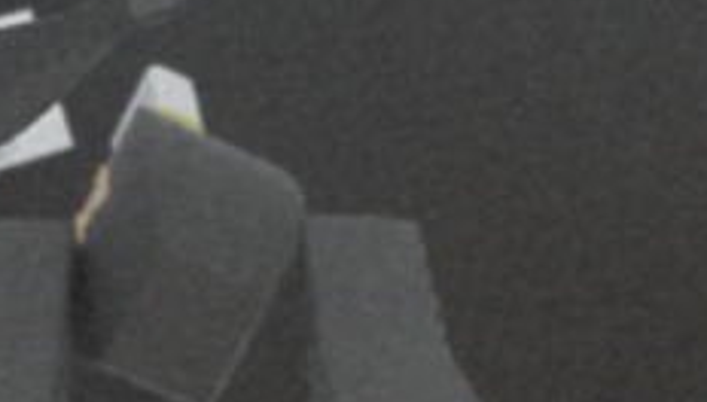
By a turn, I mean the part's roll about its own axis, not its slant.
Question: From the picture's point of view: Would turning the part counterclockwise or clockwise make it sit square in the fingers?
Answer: Counterclockwise
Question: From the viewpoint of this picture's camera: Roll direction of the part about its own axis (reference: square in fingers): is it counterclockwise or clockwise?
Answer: Clockwise
